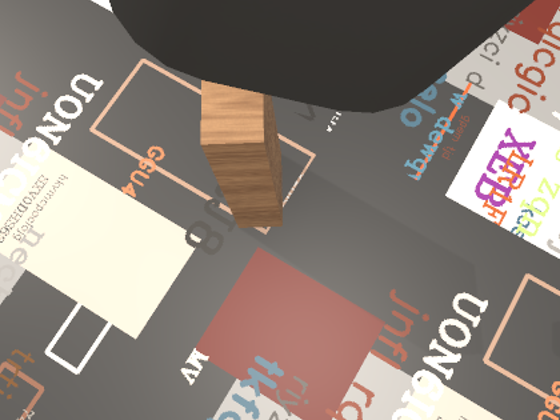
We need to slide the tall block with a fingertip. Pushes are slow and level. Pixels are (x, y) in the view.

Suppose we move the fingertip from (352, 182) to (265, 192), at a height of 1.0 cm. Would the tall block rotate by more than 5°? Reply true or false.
true
